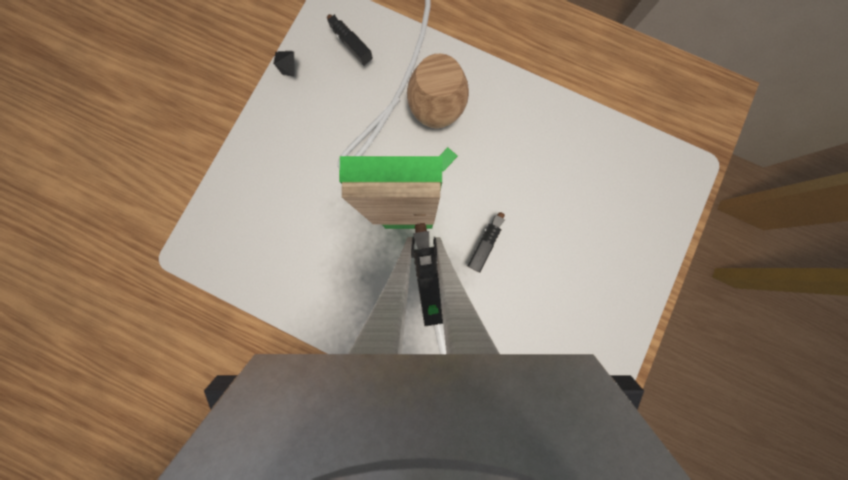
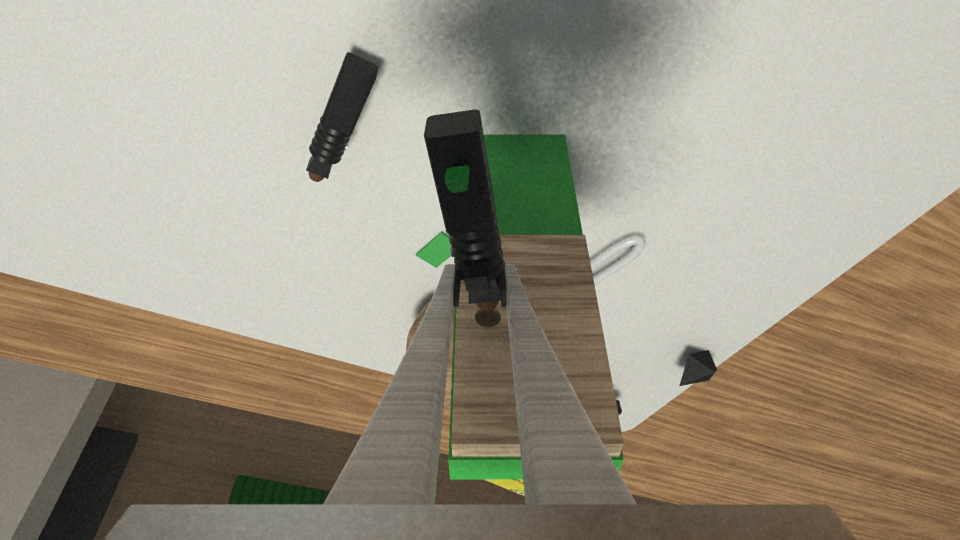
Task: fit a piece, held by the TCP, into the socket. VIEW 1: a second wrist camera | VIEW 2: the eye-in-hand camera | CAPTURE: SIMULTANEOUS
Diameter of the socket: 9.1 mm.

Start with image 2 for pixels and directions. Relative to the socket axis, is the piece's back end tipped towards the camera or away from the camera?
away

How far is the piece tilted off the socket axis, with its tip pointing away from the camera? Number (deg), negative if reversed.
-6

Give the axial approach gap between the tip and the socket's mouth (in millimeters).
6

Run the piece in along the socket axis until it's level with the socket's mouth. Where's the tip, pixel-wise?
(487, 315)

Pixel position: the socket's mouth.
(487, 317)

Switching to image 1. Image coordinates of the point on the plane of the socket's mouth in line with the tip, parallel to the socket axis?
(419, 215)

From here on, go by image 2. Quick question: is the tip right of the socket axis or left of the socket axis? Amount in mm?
0 mm

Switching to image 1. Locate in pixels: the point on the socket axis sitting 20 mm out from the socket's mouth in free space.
(419, 244)

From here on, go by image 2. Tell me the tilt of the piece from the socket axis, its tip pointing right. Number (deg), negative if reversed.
9

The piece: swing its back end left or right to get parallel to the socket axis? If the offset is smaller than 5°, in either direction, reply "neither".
right

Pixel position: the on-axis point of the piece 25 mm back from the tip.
(476, 247)

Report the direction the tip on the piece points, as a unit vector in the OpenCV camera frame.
[0.15, 0.76, 0.63]

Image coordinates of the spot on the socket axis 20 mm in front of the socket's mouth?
(488, 277)

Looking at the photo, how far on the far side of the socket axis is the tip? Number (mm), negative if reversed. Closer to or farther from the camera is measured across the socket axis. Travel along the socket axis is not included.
1

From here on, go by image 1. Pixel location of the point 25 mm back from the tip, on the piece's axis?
(425, 260)

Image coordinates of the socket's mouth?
(419, 214)

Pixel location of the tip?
(419, 223)

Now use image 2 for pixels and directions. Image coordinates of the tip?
(488, 305)

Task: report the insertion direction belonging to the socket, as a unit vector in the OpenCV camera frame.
[0.00, 0.69, 0.72]
